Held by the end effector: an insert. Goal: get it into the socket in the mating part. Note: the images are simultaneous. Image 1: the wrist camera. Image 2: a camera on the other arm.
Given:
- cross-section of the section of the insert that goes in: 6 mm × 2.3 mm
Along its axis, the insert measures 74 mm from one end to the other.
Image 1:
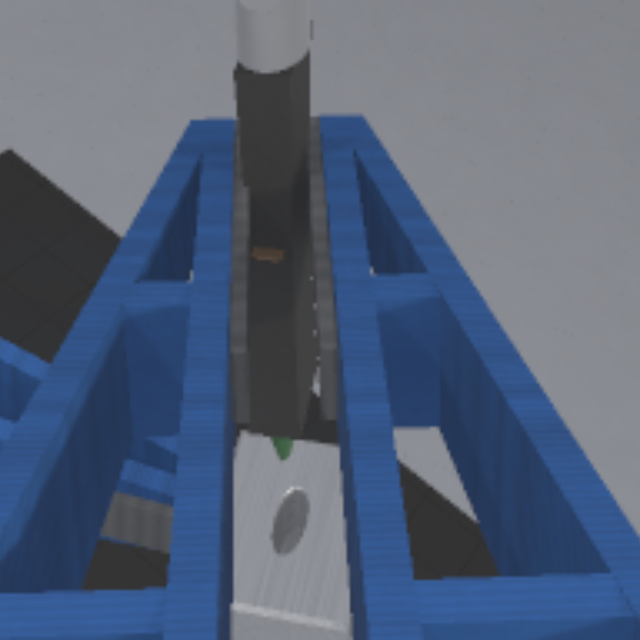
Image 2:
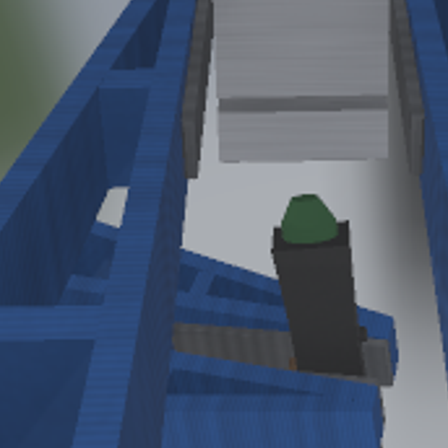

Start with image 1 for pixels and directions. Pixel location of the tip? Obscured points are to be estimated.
[285, 447]
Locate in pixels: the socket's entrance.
[290, 520]
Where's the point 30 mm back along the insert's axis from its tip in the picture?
[275, 120]
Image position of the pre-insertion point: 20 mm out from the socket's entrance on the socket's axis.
[275, 344]
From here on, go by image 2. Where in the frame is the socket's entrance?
[303, 126]
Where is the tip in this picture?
[304, 197]
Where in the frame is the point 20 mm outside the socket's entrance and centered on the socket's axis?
[305, 288]
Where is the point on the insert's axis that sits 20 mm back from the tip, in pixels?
[328, 351]
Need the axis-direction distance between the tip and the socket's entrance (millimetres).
9 mm
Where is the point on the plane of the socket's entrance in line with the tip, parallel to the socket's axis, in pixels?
[303, 125]
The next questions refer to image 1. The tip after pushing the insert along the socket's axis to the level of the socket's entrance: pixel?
[291, 520]
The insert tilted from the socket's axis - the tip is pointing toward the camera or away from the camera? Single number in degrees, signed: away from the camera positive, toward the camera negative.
-6.5
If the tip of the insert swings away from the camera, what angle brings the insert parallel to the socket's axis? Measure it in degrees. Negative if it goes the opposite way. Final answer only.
6.5
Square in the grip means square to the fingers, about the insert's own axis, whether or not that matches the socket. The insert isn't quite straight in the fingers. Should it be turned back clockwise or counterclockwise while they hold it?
It should be turned back counterclockwise, 11.9 degrees.
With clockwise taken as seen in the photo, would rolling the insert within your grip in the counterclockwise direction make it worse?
No
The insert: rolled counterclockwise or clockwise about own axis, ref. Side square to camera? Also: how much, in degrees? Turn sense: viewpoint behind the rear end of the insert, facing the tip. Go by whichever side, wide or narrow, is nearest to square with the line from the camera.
Clockwise, 11.9°
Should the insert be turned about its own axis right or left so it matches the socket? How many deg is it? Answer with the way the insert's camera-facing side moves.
Left, 3.2°
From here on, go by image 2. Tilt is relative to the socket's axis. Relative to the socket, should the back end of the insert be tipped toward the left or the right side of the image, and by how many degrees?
Toward the left side, 6.9 degrees
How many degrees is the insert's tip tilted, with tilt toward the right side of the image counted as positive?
-6.9°
